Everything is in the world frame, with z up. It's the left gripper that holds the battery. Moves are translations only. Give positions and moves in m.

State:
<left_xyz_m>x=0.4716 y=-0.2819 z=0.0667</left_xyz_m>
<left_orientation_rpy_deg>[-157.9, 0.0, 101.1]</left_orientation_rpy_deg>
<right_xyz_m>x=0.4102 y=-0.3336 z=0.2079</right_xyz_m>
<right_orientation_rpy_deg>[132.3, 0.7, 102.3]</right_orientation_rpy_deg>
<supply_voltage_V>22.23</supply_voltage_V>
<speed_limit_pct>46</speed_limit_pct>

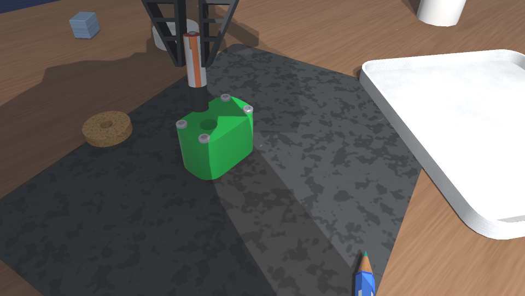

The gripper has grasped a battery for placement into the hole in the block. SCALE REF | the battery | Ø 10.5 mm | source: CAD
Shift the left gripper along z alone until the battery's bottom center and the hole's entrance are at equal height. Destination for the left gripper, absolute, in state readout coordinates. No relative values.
x=0.4716 y=-0.2819 z=0.0587

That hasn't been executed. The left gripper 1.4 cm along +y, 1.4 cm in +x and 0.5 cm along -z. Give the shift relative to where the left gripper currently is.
x=0.0140 y=0.0140 z=-0.0050
